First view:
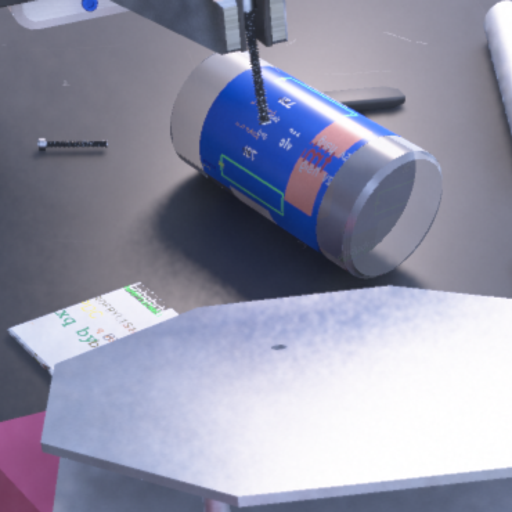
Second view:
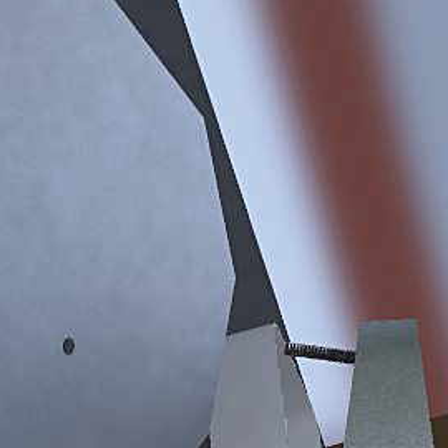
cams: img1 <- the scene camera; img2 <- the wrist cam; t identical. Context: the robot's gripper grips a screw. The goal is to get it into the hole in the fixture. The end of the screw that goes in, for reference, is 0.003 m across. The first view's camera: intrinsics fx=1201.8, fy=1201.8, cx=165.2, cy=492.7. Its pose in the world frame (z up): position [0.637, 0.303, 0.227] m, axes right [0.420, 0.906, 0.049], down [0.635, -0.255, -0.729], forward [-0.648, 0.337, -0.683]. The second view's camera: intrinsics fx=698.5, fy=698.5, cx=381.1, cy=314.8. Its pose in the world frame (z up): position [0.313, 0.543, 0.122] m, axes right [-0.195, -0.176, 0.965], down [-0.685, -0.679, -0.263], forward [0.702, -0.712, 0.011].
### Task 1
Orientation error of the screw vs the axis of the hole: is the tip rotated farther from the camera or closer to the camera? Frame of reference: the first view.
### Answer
closer

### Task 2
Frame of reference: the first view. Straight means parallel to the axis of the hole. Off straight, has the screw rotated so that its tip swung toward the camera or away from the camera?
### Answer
Toward the camera

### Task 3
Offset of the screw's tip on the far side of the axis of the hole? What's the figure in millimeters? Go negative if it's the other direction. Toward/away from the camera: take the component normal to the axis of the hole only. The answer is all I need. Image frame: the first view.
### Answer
0.5

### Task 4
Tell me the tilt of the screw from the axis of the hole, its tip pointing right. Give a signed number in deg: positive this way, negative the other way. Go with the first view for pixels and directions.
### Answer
5

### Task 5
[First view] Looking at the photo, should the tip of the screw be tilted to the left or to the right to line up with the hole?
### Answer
To the left.
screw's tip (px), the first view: (265, 123)
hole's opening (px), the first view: (278, 347)
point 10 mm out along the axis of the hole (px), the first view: (276, 307)
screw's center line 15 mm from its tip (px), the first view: (254, 55)
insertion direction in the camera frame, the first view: [0.11, 0.91, 0.40]
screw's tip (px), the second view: (285, 348)
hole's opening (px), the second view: (68, 346)
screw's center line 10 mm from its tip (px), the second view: (330, 354)
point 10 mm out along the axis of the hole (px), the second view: (106, 346)
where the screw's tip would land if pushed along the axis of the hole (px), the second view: (66, 345)
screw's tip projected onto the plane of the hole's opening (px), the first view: (280, 346)
